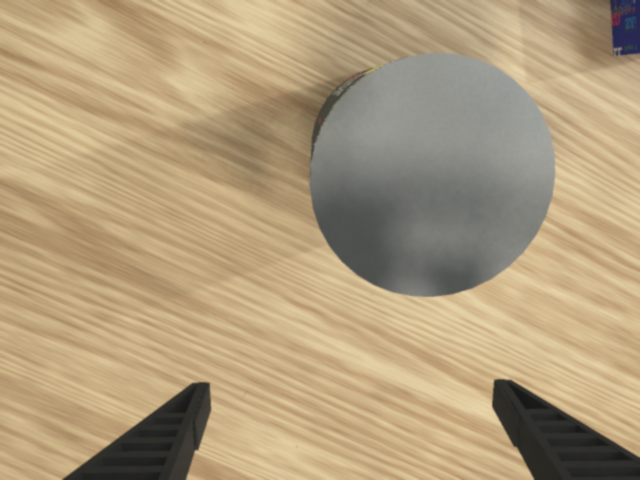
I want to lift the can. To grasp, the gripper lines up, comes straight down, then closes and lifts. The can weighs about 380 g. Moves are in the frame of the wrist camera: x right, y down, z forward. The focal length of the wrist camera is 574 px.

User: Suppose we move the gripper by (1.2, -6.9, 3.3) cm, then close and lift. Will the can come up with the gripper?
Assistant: No.

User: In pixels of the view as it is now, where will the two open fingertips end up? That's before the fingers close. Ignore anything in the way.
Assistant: (264, 169) and (498, 167)

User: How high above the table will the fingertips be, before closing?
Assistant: 8.4 cm

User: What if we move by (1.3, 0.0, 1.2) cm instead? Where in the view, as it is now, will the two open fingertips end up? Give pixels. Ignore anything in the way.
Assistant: (261, 385) and (523, 382)

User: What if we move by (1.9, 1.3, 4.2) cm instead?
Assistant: (285, 400) and (509, 398)
